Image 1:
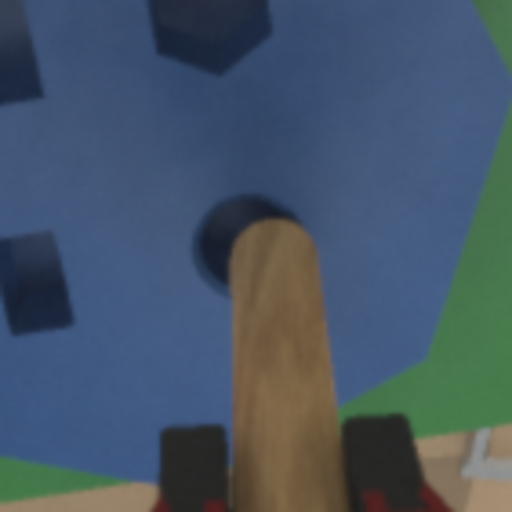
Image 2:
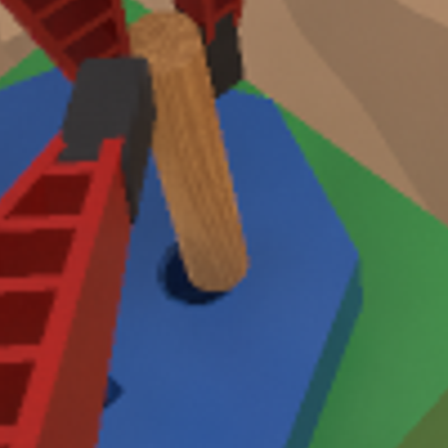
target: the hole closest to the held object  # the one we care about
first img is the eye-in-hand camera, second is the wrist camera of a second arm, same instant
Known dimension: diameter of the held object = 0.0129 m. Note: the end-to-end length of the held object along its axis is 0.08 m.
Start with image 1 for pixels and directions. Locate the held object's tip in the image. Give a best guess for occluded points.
(274, 259)
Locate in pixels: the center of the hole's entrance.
(249, 248)
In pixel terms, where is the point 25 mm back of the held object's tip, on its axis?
(279, 338)
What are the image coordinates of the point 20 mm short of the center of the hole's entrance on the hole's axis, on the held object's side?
(255, 305)
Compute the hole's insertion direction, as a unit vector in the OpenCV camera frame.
[-0.02, -0.47, 0.88]
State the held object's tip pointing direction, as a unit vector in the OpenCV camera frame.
[0.01, -0.50, 0.87]
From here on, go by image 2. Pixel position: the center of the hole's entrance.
(198, 270)
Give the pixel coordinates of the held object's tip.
(217, 263)
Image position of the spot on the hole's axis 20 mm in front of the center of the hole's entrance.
(186, 219)
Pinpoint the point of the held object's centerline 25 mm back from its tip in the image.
(202, 204)
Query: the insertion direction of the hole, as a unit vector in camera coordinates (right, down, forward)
[0.03, 0.63, 0.78]
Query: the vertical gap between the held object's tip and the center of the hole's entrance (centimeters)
0.04
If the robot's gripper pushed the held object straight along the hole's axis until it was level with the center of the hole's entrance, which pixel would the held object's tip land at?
(217, 264)
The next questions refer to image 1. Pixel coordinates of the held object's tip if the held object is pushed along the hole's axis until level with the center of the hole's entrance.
(274, 258)
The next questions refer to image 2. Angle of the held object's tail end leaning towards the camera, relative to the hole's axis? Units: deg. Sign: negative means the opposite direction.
+2
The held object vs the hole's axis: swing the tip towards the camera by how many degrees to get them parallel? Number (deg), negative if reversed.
+2
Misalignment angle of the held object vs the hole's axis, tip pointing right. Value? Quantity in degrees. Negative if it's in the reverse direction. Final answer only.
+1
